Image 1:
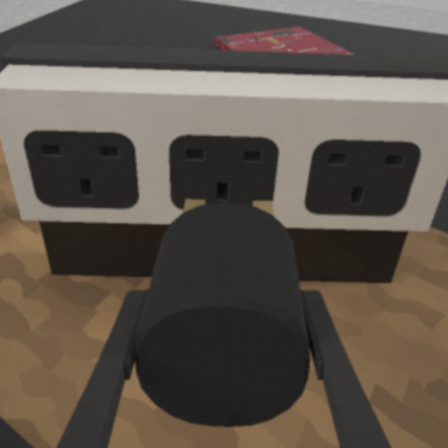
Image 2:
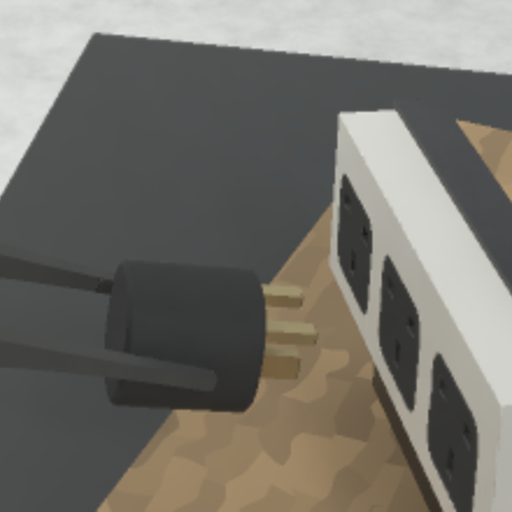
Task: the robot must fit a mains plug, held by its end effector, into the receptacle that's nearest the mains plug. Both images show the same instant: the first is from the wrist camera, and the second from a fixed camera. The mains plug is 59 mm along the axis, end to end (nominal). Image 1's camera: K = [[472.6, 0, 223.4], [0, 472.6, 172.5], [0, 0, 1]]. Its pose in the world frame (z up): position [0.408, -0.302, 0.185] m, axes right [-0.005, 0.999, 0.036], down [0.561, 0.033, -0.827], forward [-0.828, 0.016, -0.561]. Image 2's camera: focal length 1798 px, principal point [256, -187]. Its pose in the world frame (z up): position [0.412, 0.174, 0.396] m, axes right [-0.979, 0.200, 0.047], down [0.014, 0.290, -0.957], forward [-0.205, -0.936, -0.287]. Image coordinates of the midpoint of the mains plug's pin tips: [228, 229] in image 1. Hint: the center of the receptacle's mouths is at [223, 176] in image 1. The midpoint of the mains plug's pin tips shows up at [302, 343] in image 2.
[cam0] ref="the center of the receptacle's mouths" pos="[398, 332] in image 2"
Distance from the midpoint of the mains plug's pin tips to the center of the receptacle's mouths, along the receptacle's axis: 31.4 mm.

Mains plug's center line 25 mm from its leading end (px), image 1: [226, 276]
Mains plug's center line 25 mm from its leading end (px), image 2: [224, 338]
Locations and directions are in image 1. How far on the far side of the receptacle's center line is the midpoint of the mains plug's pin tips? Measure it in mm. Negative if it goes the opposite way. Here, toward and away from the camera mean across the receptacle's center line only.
0
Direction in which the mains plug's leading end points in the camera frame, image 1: [0.04, -0.45, 0.89]
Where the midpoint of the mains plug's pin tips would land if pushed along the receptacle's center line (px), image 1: [228, 176]
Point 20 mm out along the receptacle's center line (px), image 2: [336, 337]
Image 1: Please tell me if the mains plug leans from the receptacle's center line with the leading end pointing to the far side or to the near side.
Far side
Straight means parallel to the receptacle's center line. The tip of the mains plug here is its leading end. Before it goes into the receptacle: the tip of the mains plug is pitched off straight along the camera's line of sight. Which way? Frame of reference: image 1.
Away from the lens
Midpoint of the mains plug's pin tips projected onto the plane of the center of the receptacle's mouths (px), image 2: [400, 335]
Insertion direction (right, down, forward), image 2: [0.98, -0.02, 0.21]
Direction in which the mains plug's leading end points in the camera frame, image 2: [0.97, 0.12, 0.21]
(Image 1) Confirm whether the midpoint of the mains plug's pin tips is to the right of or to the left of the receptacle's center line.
Right
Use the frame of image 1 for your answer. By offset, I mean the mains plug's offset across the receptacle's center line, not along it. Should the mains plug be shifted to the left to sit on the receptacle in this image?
Yes
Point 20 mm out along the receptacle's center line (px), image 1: [222, 208]
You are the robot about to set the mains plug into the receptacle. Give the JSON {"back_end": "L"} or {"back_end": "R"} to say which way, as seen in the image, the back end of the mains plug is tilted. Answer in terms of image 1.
{"back_end": "L"}
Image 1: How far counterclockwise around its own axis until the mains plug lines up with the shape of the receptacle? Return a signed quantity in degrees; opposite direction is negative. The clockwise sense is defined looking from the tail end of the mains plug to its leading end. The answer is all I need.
-2.1
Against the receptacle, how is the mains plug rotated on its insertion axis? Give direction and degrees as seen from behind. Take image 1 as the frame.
Anticlockwise 2.1°
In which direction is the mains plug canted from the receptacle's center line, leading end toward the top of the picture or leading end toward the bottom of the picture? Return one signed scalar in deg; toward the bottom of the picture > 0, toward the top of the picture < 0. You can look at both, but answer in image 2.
7.7
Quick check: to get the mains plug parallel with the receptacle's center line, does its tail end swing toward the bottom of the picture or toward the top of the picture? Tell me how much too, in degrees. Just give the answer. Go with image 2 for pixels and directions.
7.7° down
